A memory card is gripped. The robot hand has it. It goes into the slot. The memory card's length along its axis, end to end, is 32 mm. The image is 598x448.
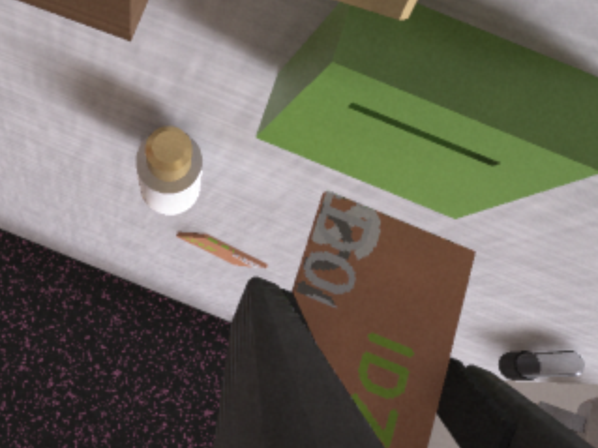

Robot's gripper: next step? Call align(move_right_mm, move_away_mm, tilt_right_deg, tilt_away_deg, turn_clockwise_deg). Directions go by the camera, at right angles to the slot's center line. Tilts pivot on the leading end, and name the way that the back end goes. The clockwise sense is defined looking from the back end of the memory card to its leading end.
align(0.0, -0.1, 0, 0, 0)
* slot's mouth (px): (423, 134)
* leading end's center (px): (399, 221)
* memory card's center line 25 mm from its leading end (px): (351, 389)
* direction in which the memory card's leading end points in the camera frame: [0.36, -0.86, 0.36]
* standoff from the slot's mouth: 14.3 mm
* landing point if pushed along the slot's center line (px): (423, 134)
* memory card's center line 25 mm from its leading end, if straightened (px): (352, 389)
